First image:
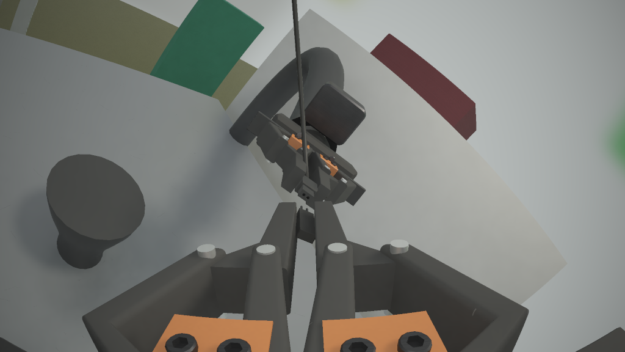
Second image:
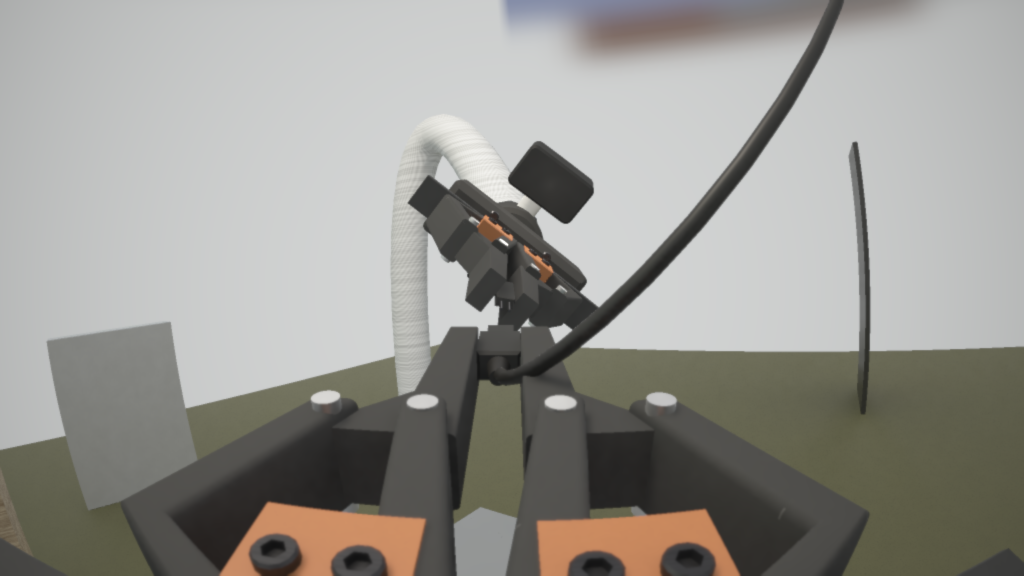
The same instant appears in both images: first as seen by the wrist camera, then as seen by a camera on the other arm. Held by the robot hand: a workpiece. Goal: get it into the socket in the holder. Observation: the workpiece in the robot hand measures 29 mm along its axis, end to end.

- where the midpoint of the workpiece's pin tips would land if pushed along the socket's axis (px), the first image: [304, 194]
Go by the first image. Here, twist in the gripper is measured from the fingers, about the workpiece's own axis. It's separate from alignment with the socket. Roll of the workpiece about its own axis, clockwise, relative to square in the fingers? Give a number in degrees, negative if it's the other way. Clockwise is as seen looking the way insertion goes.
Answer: +27
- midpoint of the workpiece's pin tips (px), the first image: [304, 208]
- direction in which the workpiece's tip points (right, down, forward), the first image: [-0.05, -0.22, 0.97]
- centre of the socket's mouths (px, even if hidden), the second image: [500, 332]
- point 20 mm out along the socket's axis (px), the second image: [502, 311]
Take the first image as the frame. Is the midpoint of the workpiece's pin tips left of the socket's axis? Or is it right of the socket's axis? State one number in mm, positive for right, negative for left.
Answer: -0.5
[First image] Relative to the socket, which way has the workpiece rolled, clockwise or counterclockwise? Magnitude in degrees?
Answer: counterclockwise, 11 deg
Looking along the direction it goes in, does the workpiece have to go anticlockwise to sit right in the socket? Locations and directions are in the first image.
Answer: No
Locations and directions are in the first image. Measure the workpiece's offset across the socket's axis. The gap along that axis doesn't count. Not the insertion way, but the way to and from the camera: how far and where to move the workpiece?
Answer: 0.9 mm farther from the camera
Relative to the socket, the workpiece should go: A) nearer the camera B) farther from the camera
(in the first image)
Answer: B
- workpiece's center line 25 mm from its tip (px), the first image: [306, 231]
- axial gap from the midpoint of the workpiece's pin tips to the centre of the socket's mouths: 19.8 mm
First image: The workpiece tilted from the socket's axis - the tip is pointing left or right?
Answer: left
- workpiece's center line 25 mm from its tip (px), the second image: [504, 288]
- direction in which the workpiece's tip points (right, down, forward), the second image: [0.03, 0.26, -0.96]
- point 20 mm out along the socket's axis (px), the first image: [305, 210]
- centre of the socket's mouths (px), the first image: [305, 196]
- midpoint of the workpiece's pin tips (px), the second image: [505, 310]
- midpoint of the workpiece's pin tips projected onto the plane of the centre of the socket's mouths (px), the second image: [504, 330]
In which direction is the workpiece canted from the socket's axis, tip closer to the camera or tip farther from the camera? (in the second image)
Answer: farther
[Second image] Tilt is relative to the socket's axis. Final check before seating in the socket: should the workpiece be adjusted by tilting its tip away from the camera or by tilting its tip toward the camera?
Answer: It should be adjusted by tilting its tip 2° toward the camera.
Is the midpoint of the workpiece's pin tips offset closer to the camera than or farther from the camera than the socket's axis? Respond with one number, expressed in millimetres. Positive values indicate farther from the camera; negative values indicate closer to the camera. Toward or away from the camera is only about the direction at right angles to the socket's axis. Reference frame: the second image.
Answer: -0.6
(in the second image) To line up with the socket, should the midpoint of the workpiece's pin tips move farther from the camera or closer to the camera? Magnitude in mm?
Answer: farther, 0.6 mm
